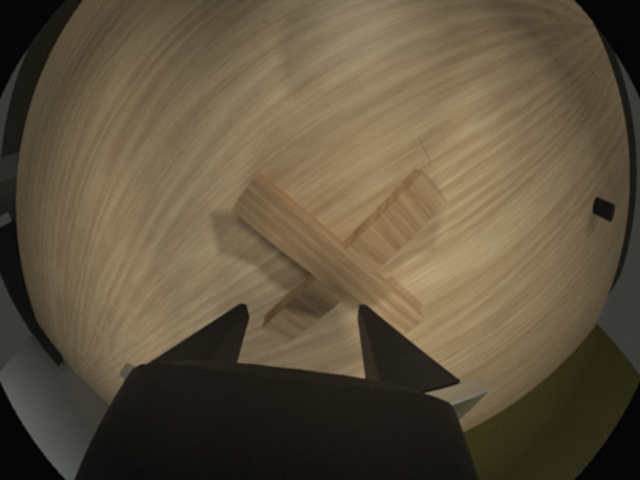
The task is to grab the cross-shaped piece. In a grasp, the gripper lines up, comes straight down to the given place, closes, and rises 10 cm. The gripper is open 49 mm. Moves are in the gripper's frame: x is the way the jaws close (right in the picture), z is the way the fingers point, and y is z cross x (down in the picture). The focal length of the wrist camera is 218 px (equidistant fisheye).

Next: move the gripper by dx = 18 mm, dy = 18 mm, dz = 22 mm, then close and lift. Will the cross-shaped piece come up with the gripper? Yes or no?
No

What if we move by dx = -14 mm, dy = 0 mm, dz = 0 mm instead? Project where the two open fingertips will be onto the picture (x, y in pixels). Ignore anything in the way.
(220, 308) and (325, 312)

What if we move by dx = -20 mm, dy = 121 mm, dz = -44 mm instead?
(252, 457) and (318, 463)

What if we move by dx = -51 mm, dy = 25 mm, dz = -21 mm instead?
(163, 359) and (245, 378)

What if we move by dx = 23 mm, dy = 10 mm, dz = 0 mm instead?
(299, 328) and (403, 323)

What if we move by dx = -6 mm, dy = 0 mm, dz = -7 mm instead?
(230, 320) and (345, 323)

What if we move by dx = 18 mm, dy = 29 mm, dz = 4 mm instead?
(294, 346) and (385, 343)
